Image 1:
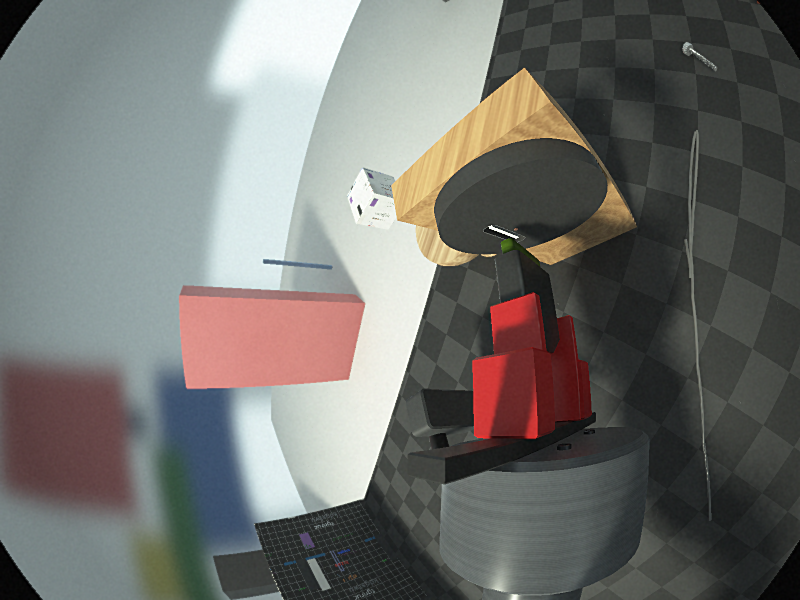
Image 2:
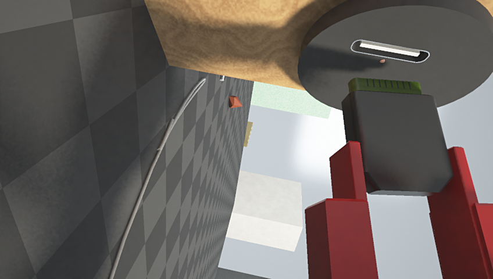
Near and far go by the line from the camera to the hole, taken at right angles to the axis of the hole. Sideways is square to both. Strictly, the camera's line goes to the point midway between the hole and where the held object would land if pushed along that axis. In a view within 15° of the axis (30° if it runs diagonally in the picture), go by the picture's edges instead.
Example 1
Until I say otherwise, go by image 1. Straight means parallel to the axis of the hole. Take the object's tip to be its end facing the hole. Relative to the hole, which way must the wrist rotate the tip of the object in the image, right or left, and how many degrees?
Left, 5.1 degrees
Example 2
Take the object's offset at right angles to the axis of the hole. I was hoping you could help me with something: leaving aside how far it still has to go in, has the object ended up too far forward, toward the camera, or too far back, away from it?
forward
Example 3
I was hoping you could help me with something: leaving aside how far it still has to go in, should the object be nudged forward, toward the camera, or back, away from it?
back
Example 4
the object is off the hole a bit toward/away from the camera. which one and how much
toward, 3.2 mm
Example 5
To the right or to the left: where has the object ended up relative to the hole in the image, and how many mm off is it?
To the right, 4.8 mm
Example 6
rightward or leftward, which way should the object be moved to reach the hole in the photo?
leftward
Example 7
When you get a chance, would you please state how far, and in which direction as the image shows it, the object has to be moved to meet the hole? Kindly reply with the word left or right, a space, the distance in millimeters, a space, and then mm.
left 4.8 mm
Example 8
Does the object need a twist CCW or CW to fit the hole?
It needs a 4.7° twist CCW.
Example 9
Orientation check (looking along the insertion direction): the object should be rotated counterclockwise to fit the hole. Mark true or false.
True
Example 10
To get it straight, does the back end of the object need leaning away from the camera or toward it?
Away from the camera
